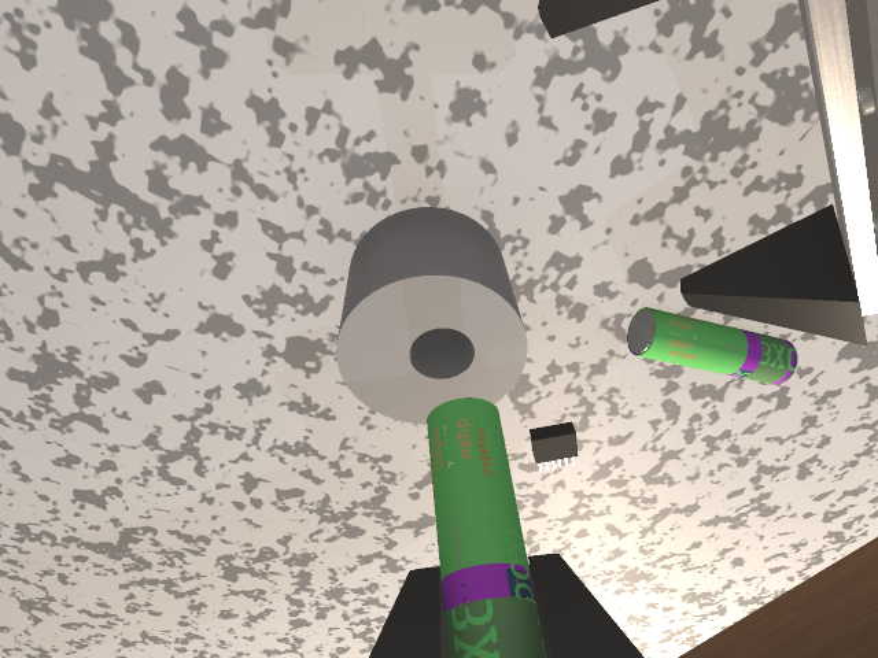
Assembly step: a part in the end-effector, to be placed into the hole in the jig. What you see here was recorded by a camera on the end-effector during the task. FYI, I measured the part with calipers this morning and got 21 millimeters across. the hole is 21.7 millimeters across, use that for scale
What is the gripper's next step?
Swing the part's tail end 13° nearer to the camera, pivoting on its leading end. Shift the part 4.4 mm to the left. Then guide it straight in.
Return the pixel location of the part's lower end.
(462, 417)
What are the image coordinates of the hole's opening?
(442, 354)
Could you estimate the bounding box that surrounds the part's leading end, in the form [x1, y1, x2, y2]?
[426, 396, 498, 435]
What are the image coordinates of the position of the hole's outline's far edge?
(444, 378)
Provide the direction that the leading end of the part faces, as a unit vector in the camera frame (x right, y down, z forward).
[-0.09, -0.75, 0.65]
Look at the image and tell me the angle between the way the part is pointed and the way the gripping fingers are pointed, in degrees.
13°
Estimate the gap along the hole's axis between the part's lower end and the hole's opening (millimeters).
29.1 mm
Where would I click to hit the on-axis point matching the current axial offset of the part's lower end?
(447, 417)
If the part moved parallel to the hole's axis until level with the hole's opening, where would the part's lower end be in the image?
(455, 354)
